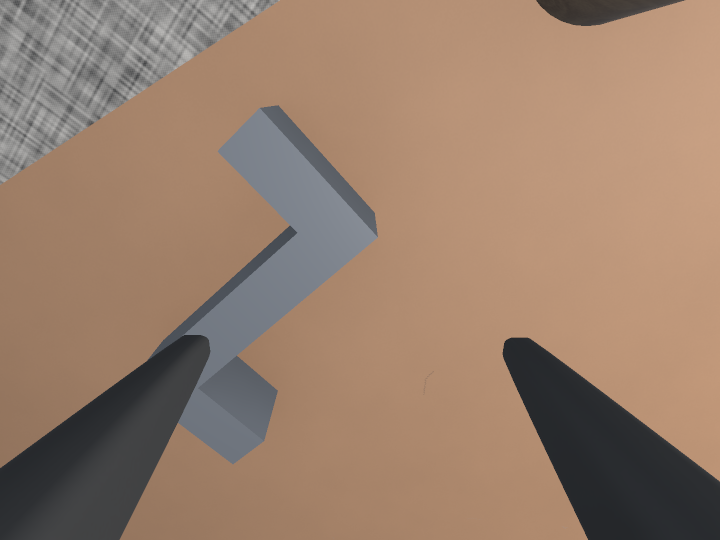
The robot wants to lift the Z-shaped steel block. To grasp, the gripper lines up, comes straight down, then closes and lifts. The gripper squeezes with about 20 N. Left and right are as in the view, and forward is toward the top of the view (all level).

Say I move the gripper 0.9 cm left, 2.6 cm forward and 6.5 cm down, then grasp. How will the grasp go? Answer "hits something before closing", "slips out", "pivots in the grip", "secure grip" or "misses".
pivots in the grip

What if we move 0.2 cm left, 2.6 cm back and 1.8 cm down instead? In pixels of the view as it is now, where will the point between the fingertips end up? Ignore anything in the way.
[351, 388]

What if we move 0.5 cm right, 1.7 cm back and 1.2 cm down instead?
[374, 375]

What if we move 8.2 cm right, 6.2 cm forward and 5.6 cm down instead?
[616, 79]

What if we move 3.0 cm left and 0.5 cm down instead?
[239, 337]
